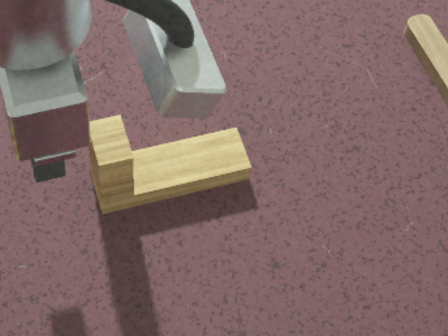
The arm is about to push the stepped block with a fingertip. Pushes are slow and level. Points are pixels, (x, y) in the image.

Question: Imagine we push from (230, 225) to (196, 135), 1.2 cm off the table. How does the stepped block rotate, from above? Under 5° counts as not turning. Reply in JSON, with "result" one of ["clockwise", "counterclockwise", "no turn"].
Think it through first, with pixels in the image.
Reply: In the image, it goes mostly up.
The center of mass is at (147, 166). Projected to the push's height, it's at (147, 172).
The push's line passes right of the center of mass.
Pushing up, right of the center of mass, turns it counterclockwise.
Answer: {"result": "counterclockwise"}
